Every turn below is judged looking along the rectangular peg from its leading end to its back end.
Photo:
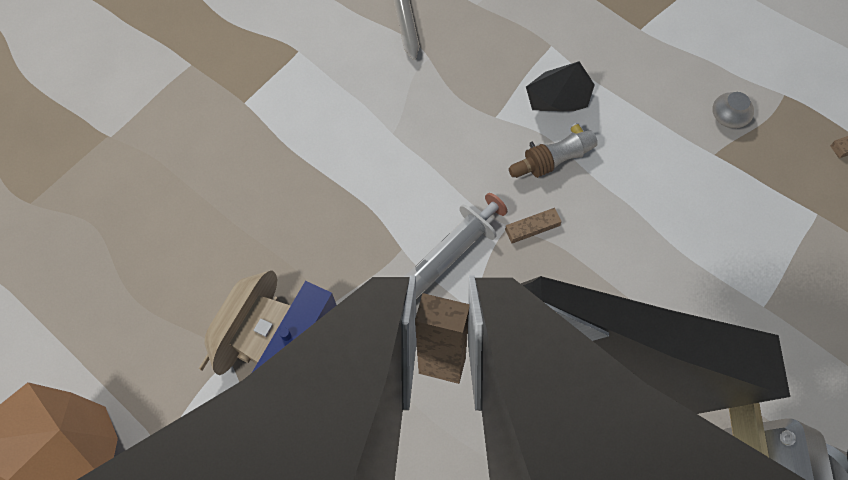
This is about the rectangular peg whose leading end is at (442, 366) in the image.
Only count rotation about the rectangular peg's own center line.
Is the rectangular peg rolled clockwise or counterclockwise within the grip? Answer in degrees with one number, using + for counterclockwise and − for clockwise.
+14.3

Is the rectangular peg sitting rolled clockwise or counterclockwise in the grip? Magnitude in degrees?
counterclockwise, 14.3°
